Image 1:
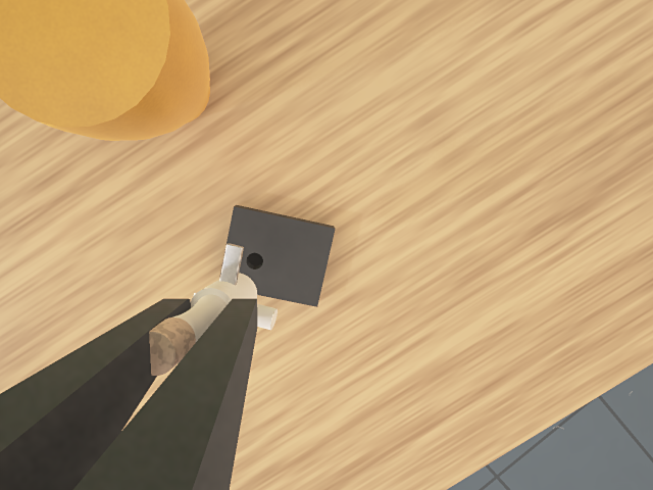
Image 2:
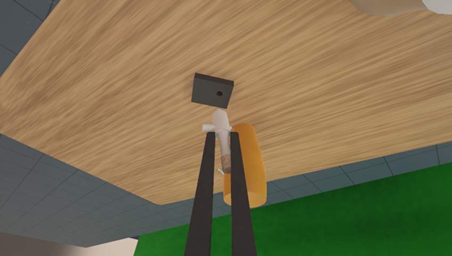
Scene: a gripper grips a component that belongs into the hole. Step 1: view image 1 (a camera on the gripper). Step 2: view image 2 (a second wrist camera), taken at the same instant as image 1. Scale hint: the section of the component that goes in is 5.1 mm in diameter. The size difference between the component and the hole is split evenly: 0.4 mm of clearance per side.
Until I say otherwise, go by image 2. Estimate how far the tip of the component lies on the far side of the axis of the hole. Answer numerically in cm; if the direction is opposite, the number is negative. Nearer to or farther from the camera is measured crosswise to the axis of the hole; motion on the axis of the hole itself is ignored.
-0.34
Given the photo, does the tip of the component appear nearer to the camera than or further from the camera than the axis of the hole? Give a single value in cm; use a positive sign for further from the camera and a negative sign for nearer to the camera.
-0.34
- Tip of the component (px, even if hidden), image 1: (244, 288)
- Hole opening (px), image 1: (254, 261)
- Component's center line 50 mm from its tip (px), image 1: (166, 344)
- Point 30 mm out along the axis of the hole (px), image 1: (245, 280)
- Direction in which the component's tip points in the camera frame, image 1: [0.15, -0.14, 0.98]
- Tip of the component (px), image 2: (218, 109)
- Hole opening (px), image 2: (219, 93)
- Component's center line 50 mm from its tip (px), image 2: (228, 163)
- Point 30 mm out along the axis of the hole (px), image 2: (216, 117)
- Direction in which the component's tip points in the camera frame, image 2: [-0.15, -0.75, 0.65]
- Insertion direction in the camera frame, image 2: [0.05, -0.75, 0.66]
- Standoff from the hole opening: 2.48 cm
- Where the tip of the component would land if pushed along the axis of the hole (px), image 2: (220, 90)
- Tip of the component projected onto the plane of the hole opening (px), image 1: (251, 270)
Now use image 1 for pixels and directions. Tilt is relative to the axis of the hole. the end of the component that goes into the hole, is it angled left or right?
right
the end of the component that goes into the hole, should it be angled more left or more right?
left
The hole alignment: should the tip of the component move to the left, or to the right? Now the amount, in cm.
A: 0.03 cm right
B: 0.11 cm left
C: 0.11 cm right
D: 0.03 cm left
C
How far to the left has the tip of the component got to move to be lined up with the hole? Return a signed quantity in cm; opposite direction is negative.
-0.11
